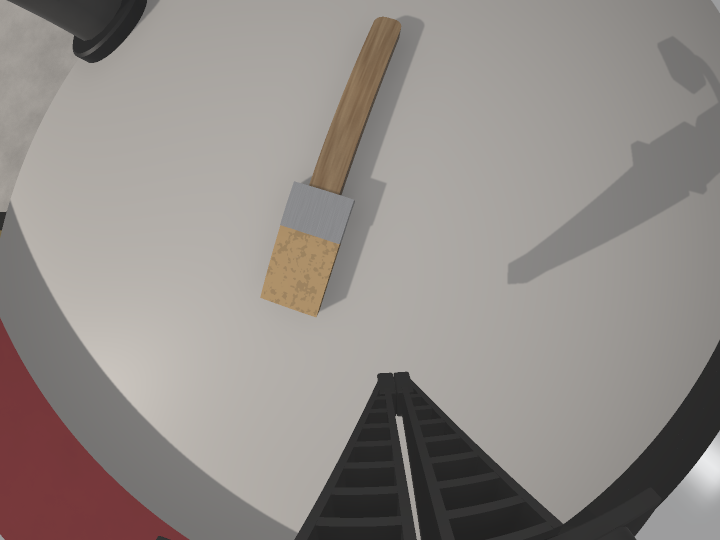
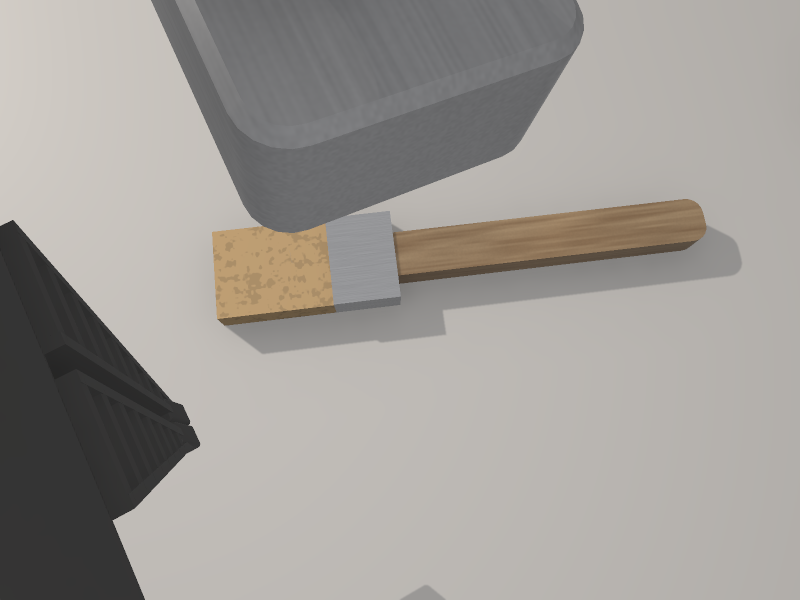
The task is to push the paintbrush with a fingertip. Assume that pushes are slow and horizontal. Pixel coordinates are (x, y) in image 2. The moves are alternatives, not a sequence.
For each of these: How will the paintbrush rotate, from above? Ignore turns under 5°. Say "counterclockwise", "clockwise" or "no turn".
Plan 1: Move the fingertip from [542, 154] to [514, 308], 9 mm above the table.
clockwise
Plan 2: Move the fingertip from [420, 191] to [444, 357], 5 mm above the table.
clockwise
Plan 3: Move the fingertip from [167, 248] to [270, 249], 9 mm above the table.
no turn
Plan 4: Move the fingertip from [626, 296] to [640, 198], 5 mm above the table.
counterclockwise
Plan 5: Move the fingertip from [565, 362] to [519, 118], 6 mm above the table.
counterclockwise
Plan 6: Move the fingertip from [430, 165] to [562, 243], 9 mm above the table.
clockwise
